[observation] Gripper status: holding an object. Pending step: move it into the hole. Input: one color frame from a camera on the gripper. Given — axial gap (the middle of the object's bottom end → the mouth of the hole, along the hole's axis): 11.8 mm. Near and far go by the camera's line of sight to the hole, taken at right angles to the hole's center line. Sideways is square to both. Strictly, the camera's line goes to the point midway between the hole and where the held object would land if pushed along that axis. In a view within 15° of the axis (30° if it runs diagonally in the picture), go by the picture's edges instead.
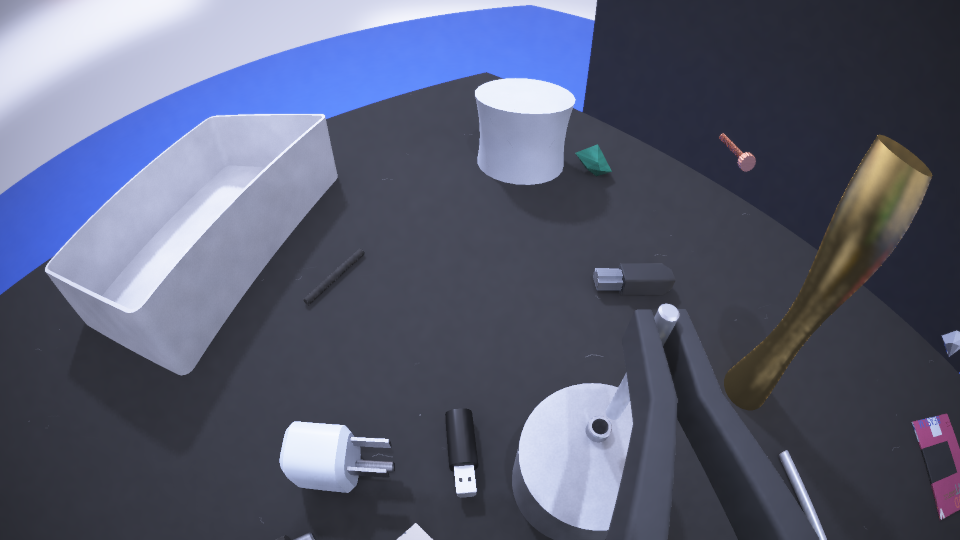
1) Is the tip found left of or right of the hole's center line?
Right
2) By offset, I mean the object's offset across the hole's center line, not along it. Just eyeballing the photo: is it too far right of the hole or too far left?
It's too far right.
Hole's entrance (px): x=600, y=426
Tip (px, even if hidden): x=612, y=413
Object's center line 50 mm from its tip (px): x=663, y=323
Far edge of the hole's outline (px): x=604, y=419
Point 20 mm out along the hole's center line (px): x=615, y=401
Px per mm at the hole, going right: 2.7
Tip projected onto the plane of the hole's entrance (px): x=604, y=427
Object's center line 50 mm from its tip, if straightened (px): x=663, y=323
